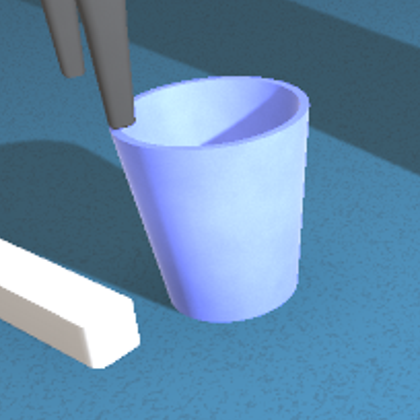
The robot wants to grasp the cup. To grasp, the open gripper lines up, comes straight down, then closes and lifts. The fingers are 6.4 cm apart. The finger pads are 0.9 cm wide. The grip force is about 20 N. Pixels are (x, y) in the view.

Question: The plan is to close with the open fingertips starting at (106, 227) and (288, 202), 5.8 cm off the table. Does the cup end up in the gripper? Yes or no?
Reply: No
